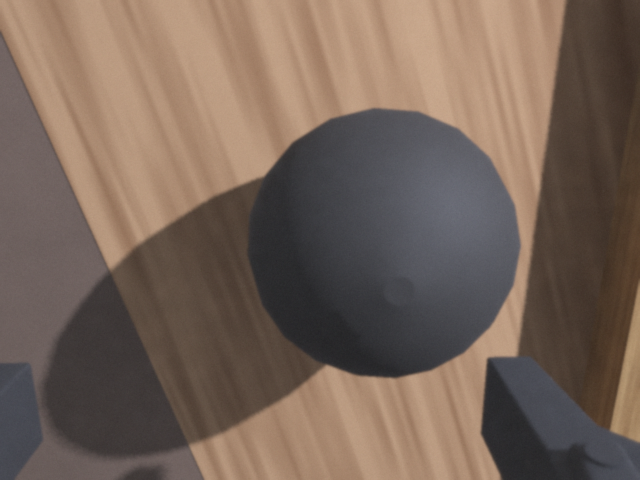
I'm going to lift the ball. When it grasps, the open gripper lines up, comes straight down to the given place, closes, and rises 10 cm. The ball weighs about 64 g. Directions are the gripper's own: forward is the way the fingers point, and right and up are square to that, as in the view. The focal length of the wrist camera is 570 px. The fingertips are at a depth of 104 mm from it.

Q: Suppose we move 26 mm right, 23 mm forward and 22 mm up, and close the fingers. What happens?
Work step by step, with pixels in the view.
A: Open fingertips: [196, 246] and [582, 242]
Their height above the table: 37 mm
Way in: clear.
The fingers overlap it by 22 mm from their tips.
Width at the pads: 55 mm
Once gripped, the pads press on it about 10° from head-on.
Weight: about 64 g
Center of mass: [380, 242], 2 mm horizontally from the middle of where it's gripped
The pads can hold that.
Answer: It's held firmly, and lifts cleanly.

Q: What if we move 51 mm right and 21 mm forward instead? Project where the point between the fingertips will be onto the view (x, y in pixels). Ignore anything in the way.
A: [503, 343]

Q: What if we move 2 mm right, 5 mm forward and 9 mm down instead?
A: [274, 424]
